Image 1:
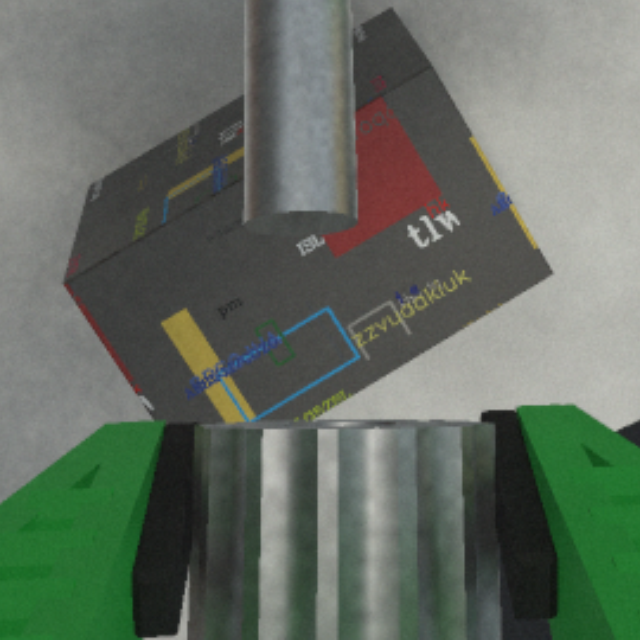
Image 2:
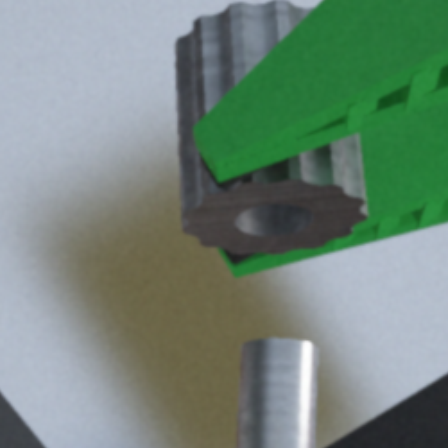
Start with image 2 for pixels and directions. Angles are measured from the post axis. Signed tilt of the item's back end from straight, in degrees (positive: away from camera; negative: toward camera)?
+2°
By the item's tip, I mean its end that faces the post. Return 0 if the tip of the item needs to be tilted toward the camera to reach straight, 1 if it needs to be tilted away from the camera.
1
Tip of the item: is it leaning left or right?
Right.
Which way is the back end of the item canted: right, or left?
It's canted left.
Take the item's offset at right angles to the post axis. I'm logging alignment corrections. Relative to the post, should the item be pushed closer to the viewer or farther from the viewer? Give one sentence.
It should be pushed farther from the viewer.
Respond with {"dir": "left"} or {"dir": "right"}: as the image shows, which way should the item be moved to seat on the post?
{"dir": "right"}
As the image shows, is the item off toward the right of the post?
No
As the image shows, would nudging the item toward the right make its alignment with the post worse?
No
